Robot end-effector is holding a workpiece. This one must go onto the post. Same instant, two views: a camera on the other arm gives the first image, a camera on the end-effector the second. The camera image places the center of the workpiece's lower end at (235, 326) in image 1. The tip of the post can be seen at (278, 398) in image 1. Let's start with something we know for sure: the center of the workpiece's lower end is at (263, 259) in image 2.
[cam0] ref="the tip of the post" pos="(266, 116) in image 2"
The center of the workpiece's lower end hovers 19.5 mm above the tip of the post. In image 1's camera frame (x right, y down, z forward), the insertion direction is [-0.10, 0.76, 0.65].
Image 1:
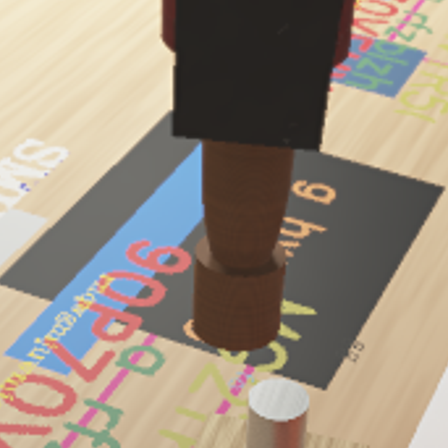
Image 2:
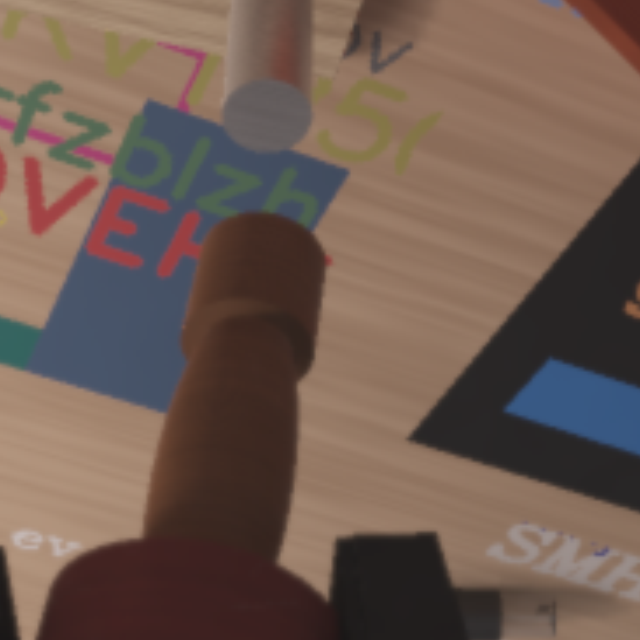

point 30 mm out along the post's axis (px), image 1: (287, 287)
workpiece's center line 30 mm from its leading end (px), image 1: (245, 194)
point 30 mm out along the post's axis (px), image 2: (260, 260)
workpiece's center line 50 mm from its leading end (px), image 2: (209, 551)
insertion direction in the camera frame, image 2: [0.08, -0.74, 0.67]
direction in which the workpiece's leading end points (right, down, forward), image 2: [0.17, -0.71, 0.68]
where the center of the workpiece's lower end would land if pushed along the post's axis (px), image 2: (267, 169)
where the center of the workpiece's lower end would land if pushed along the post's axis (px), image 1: (232, 397)
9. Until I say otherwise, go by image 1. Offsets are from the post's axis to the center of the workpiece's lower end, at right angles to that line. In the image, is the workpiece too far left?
Yes
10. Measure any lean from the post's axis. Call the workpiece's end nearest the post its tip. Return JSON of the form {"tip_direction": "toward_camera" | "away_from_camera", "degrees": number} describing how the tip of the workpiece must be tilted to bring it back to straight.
{"tip_direction": "away_from_camera", "degrees": 5.4}
